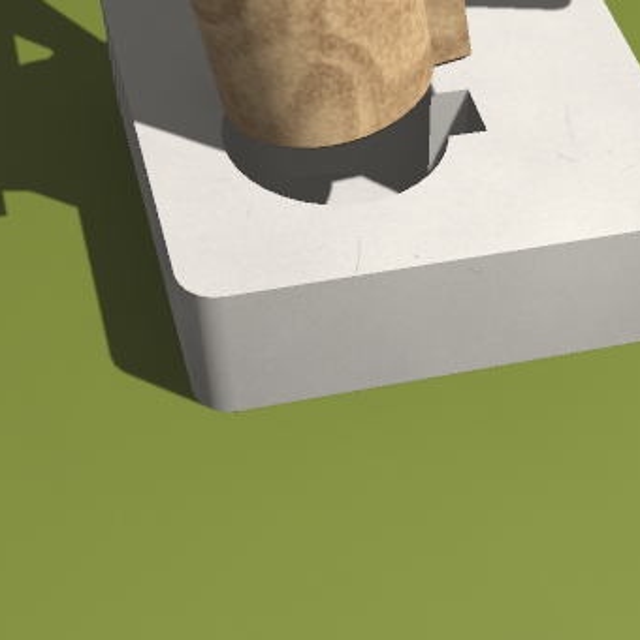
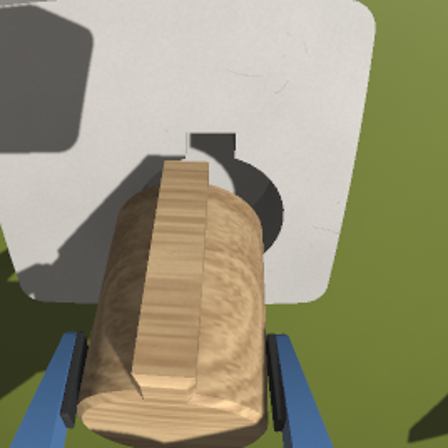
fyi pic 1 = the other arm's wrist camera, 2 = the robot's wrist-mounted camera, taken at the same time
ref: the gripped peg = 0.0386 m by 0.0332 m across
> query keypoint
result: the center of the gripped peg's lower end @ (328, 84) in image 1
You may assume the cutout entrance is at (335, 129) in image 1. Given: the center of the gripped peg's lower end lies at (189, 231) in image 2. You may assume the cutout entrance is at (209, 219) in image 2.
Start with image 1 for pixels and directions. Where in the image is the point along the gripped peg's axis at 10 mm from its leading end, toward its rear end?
(314, 24)
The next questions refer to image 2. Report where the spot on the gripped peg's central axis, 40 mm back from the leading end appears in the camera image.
(173, 397)
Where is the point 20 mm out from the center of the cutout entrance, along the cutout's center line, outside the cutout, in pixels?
(211, 280)
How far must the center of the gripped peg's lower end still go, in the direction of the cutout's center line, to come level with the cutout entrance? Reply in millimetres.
4.4 mm
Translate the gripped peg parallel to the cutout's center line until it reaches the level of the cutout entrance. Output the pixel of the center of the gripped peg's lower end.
(189, 219)
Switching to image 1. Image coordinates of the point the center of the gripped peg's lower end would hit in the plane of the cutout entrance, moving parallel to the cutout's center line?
(329, 110)
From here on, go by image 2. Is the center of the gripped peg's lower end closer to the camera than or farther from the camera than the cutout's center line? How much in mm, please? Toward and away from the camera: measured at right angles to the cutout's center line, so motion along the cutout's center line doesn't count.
Closer, 0.2 mm
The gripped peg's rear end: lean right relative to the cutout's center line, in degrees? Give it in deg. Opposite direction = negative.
-3
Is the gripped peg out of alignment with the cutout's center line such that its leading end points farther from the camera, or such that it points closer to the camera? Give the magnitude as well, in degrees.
Closer, 9°
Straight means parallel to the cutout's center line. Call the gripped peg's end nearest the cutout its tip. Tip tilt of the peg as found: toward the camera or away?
As found, the tip is tilted 9° toward the camera.
